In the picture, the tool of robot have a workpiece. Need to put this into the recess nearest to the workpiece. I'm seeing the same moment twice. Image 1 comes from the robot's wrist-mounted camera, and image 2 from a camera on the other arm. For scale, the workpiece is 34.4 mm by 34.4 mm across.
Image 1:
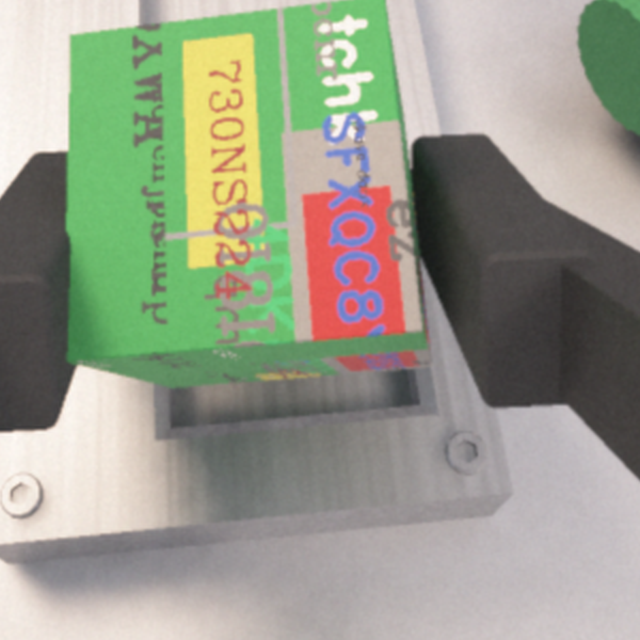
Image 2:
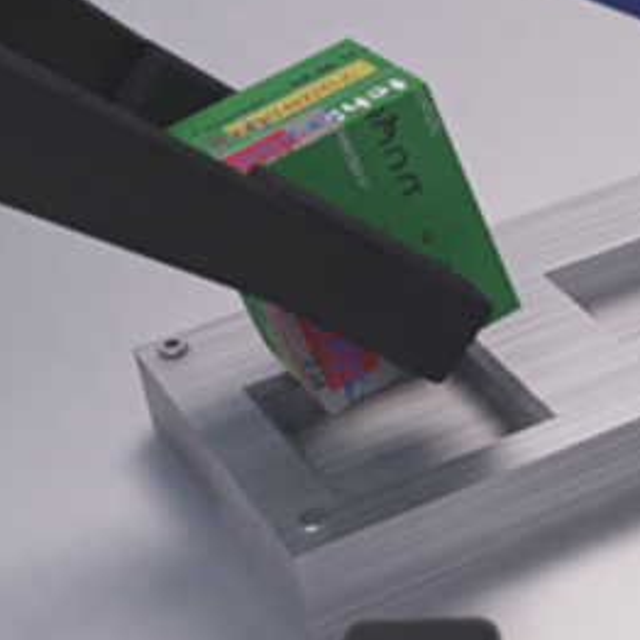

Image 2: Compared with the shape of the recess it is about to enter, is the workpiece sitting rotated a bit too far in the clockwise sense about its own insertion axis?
Yes
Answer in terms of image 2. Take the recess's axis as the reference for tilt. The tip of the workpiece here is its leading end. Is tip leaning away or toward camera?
toward
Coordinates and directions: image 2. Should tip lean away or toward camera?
away
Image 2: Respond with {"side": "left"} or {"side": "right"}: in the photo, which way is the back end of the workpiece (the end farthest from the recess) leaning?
{"side": "left"}
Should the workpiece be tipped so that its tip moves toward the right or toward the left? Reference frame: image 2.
Its tip should move toward the left.
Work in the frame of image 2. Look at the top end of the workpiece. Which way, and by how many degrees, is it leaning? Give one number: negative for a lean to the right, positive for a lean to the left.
+14°
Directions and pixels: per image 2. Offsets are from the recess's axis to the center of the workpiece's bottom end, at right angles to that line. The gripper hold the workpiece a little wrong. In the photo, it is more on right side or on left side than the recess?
Right side
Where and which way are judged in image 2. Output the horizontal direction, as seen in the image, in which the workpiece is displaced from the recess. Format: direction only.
right
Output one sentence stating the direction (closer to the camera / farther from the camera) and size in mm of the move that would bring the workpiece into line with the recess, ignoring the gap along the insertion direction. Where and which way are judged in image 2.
Move it 1 mm farther from the camera.
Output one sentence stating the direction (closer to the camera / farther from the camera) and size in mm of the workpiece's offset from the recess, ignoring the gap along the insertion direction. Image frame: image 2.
The workpiece is 1 mm closer to the camera.
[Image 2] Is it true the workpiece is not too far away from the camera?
Yes
